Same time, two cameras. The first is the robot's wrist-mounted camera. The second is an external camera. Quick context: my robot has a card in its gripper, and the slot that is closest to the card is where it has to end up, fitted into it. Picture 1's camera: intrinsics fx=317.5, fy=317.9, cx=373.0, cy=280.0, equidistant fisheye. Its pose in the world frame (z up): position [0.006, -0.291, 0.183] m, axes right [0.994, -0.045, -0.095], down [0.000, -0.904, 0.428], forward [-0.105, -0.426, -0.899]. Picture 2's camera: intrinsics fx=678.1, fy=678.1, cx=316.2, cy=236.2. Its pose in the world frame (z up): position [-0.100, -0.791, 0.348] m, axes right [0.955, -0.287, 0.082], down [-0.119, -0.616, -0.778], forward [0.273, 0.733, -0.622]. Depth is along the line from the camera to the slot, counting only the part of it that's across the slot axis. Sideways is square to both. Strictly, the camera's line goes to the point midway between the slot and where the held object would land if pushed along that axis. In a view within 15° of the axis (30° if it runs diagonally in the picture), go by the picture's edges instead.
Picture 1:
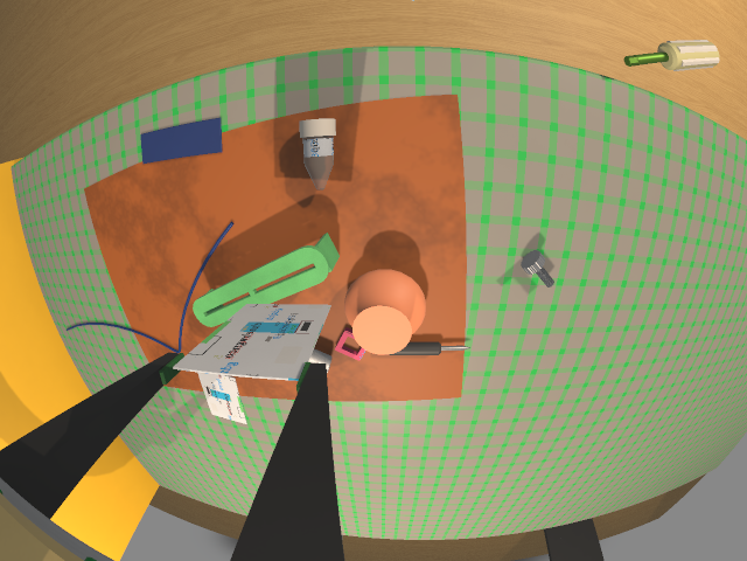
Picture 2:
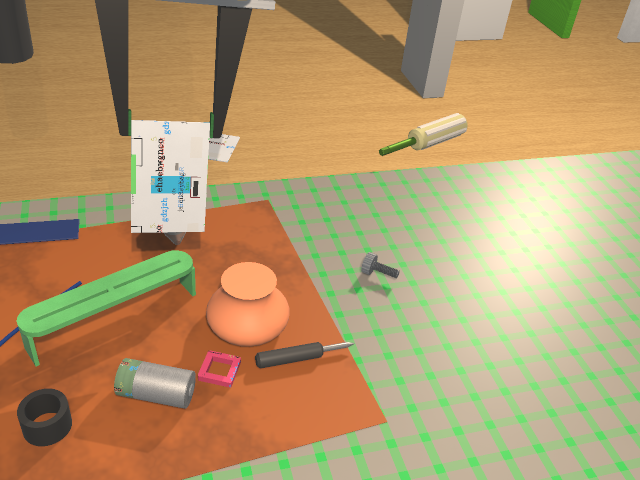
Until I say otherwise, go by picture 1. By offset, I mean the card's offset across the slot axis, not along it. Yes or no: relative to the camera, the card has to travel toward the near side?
No
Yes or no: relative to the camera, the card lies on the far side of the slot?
No
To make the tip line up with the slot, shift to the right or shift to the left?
Left
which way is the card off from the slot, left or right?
right
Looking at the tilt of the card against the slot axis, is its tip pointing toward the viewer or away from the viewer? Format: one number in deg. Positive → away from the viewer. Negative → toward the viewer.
12.9
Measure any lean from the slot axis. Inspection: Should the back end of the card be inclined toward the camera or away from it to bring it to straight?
The back end should be inclined 12.9° away from the camera.
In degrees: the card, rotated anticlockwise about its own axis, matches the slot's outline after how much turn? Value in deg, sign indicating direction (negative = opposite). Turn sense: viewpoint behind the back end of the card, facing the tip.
24.2
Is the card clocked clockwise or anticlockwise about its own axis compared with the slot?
Clockwise
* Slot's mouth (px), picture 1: (281, 279)
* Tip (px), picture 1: (287, 304)
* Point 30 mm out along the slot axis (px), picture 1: (266, 299)
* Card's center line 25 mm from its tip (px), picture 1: (276, 318)
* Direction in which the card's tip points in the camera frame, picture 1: [0.00, -0.23, 0.97]
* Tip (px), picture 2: (168, 232)
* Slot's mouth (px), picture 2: (147, 273)
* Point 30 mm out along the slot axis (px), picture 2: (144, 243)
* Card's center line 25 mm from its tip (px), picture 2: (169, 201)
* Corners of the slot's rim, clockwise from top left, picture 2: (112, 286), (178, 259), (180, 261), (114, 288)
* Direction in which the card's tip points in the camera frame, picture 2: [-0.12, 0.90, 0.43]
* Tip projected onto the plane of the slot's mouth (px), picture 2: (170, 269)
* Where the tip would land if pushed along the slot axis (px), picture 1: (305, 278)
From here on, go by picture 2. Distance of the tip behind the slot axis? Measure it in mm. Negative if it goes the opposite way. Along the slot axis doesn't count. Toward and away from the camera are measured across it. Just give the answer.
1.8
